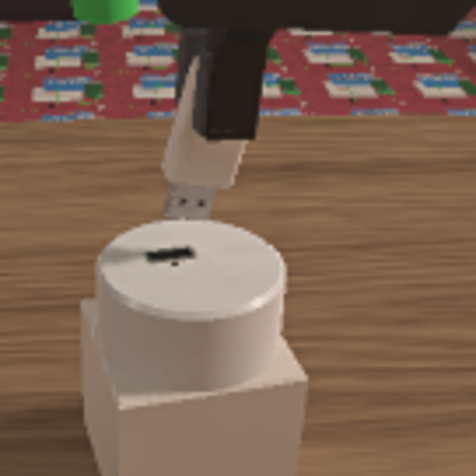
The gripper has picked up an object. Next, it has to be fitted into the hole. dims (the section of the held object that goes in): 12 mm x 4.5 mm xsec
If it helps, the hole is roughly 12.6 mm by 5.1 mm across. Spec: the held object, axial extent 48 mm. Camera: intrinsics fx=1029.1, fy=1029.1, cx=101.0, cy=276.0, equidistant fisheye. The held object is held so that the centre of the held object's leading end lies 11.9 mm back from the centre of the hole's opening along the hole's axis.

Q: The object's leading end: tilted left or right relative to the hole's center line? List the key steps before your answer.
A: Leading end at (184, 215)
20 mm back along its center line: (204, 152)
If it were straight, that would be at (186, 148)
The difference has a component of 18.0 px right
At about 3.79 px/mm, that's 18.0 / 3.79 = 4.7 mm
Its back end leans asin(4.7 / 20) = 14° that way, so its leading end points left
Final answer: Left
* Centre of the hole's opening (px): (170, 254)
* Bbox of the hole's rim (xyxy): [145, 247, 194, 261]
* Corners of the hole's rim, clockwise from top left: (145, 252), (189, 247), (194, 256), (150, 261)
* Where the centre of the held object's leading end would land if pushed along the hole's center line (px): (183, 253)
